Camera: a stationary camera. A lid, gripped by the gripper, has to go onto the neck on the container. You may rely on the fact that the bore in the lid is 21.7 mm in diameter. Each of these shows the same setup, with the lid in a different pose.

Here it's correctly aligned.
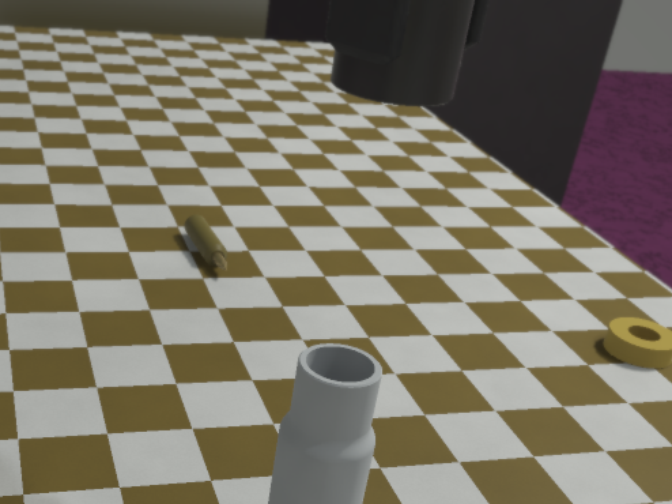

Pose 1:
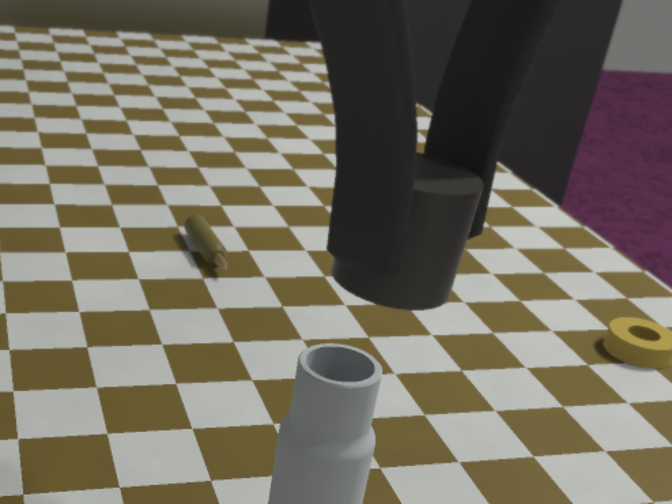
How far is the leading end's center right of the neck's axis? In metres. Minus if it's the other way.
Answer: 0.0073
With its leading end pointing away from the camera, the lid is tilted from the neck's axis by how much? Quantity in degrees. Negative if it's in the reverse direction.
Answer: -1
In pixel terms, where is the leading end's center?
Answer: (389, 282)

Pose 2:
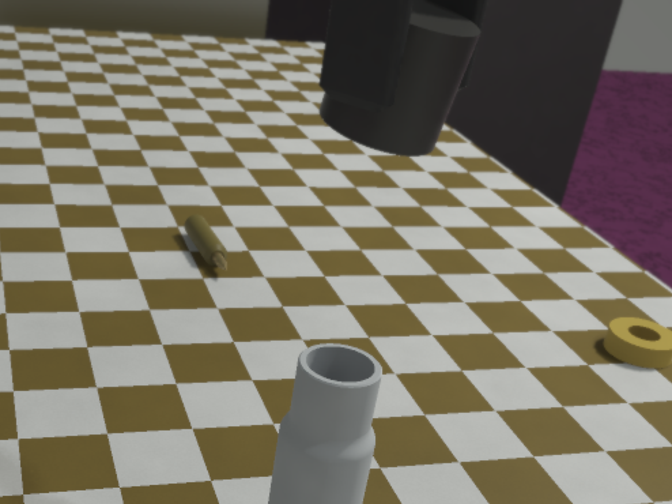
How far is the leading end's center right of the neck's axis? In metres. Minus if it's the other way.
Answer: -0.0015
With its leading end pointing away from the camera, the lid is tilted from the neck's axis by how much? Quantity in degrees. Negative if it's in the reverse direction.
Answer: 3
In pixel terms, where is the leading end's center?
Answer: (376, 129)

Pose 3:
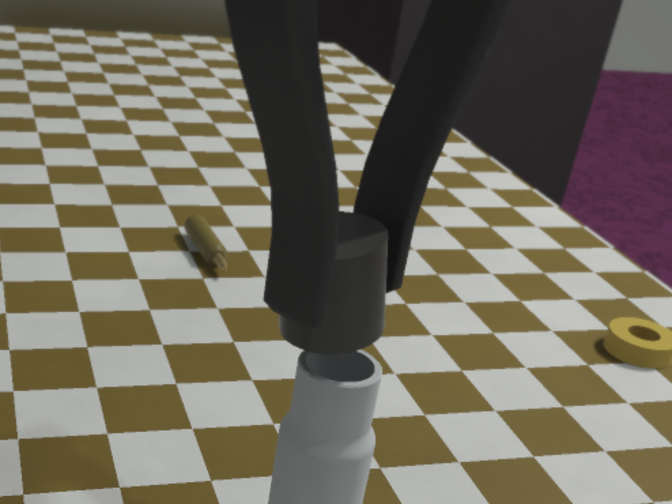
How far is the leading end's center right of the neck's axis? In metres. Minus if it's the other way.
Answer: -0.0036
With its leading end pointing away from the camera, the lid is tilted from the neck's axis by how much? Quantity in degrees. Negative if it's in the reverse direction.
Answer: 4
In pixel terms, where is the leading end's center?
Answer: (331, 326)

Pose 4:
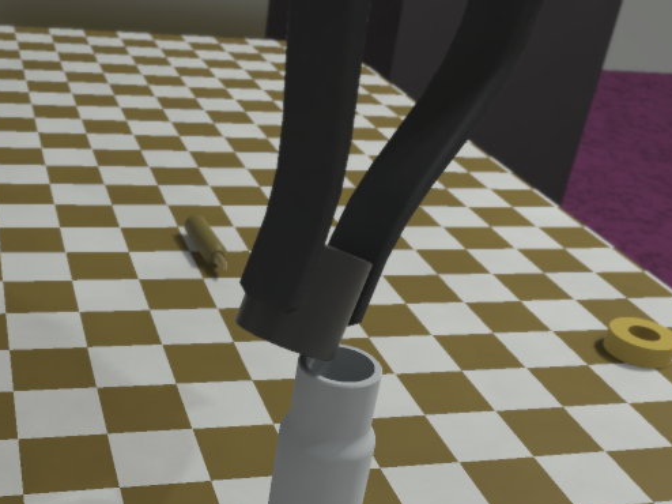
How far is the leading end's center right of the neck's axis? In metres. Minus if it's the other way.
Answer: -0.0142
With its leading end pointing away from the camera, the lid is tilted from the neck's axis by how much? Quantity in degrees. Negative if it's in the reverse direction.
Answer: -21
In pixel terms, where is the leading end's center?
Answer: (283, 340)

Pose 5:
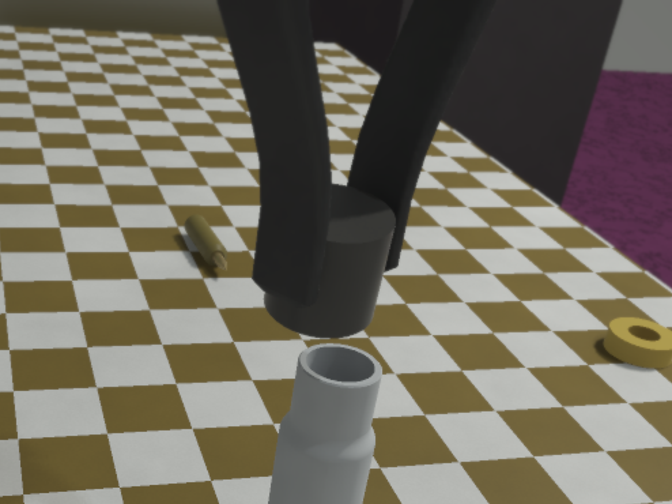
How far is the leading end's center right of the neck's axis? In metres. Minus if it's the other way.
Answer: -0.0074
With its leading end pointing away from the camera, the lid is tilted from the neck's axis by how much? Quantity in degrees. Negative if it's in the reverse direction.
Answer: 8
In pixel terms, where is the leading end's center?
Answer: (318, 306)

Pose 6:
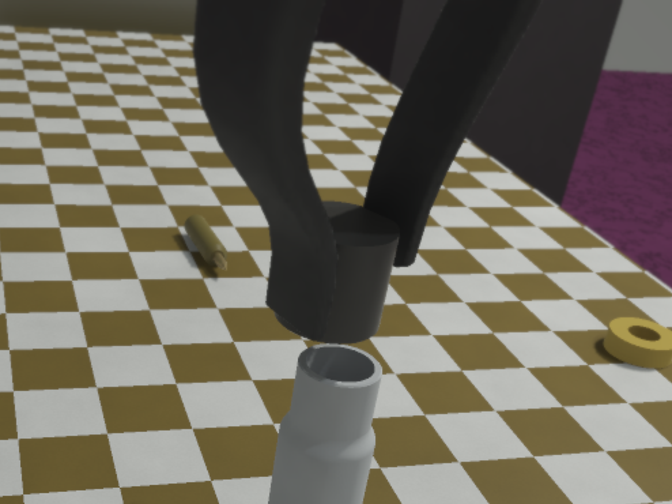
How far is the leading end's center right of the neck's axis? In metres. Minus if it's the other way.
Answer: -0.0052
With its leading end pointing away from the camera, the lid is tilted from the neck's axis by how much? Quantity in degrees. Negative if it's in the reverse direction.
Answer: 1
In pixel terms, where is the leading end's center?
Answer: (326, 317)

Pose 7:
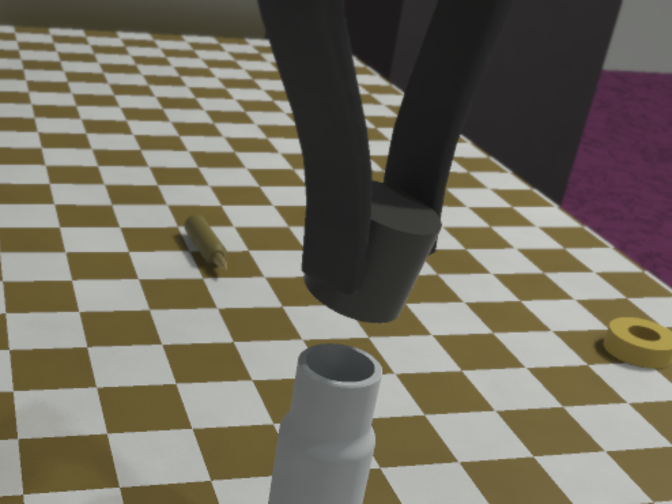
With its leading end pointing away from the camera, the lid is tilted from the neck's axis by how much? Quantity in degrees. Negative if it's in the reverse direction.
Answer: 1
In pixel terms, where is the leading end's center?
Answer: (351, 293)
